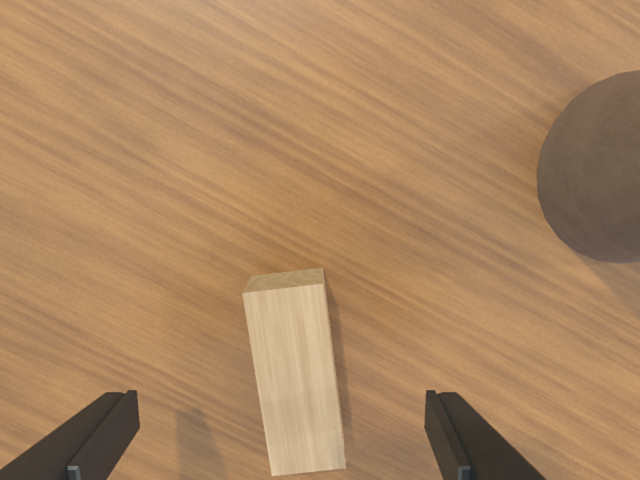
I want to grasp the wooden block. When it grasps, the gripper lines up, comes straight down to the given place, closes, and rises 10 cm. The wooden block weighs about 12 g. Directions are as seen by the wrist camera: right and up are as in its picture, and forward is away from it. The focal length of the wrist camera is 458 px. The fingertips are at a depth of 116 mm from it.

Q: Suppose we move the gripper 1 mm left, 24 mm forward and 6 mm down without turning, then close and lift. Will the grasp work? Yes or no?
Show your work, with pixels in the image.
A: Open fingertips: (166, 397) and (402, 397)
Their height above the table: 6 mm
Way in: clear.
The fingers overlap it by 11 mm from their tips.
Width at the pads: 21 mm
Once gripped, the pads press on it head-on.
Weight: about 12 g
Center of mass: (297, 369), 10 mm horizontally from the middle of where it's gripped
The pads can hold that.
Answer: Yes
